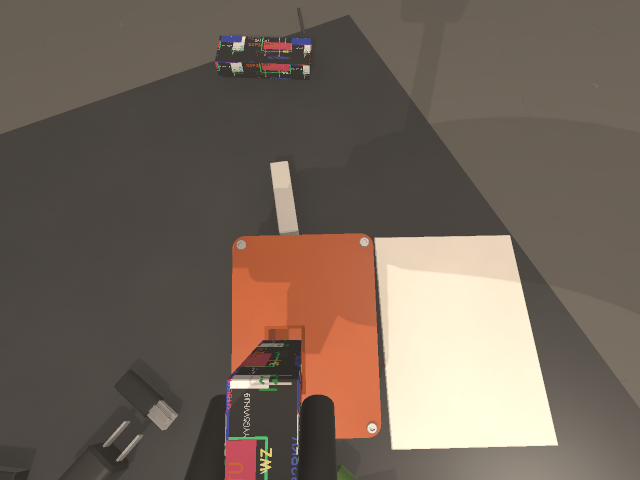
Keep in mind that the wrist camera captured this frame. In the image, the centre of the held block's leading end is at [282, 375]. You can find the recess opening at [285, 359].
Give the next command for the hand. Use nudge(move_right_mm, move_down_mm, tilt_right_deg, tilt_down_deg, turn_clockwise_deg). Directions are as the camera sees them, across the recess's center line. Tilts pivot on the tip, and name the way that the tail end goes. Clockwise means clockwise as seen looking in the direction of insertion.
nudge(-1.5, -1.6, -1, 0, -1)
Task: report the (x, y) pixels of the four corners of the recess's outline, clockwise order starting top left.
[267, 329], [301, 328], [302, 390], [268, 391]
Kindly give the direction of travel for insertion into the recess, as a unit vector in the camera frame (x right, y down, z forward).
[-0.01, 0.14, 0.99]
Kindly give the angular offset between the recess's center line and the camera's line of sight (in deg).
10 deg
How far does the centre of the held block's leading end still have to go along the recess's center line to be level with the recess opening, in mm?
Hard to tell from nearly end-on: probably 22 to 46 mm. A side view would help.
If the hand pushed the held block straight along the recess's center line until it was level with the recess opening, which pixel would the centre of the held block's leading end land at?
[287, 362]
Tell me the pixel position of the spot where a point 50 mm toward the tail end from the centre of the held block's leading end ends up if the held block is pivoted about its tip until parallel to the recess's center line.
[270, 404]
